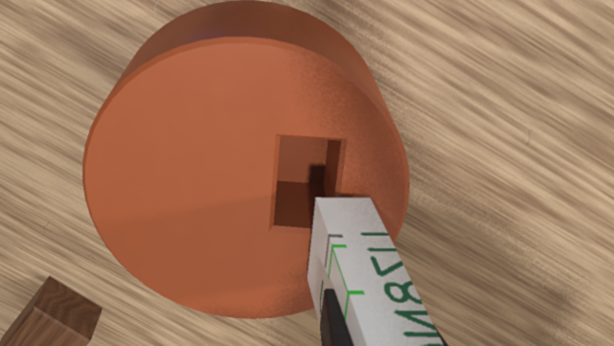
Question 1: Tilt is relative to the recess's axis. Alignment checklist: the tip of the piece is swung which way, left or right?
left
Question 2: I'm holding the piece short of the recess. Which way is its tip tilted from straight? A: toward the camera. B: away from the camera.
A
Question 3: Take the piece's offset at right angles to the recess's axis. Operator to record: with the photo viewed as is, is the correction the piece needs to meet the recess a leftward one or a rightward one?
Leftward
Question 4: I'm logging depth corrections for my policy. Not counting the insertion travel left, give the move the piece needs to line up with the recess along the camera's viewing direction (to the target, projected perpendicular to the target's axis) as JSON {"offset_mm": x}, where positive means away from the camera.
{"offset_mm": -17}
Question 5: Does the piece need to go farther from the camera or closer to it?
Closer to the camera, by 17 mm.
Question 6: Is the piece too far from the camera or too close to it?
Too far from the camera, by 17 mm.
